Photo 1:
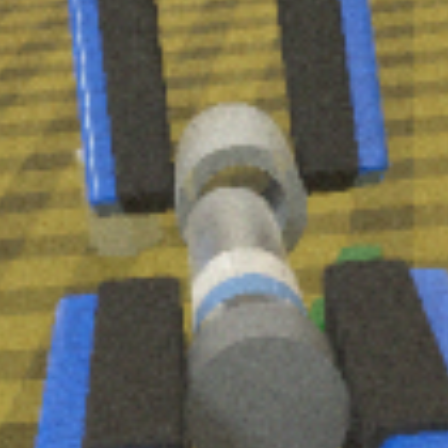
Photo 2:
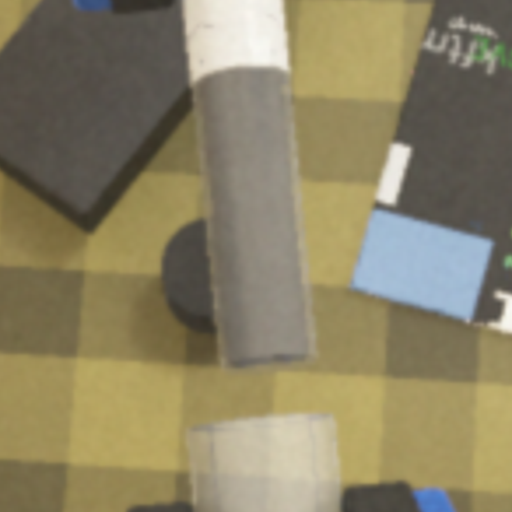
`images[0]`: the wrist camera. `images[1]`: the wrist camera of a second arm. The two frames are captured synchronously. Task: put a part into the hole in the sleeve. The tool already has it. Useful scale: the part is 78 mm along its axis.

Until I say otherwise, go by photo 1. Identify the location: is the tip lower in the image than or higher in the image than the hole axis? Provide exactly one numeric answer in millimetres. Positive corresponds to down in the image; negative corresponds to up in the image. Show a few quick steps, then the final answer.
Tip at (231, 229), hole at (241, 210)
Gap along the axis ≈ 7.1 mm
Pushed straight in, it lands at (229, 218)
Its miss has a component of 8.4 px down in the image
Scale that way ≈ 6.58 px/mm
Offset = 8.4 / 6.58 = 1.3 mm
Answer: 1.3
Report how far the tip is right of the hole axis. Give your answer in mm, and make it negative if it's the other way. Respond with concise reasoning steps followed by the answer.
Tip at (231, 229), hole at (241, 210)
Gap along the axis ≈ 7.1 mm
Pushed straight in, it lands at (229, 218)
Its miss has a component of 12.1 px left
Scale that way ≈ 6.74 px/mm
Offset = 12.1 / 6.74 = 1.8 mm
Answer: -1.8
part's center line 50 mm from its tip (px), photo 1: (250, 329)
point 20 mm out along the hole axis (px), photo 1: (248, 241)
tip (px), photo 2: (269, 368)
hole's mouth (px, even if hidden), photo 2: (260, 422)
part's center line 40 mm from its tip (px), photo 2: (239, 71)
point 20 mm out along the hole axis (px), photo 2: (246, 273)
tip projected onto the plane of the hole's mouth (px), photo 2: (274, 421)
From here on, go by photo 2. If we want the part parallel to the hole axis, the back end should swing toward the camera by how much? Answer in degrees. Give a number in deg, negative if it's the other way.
0
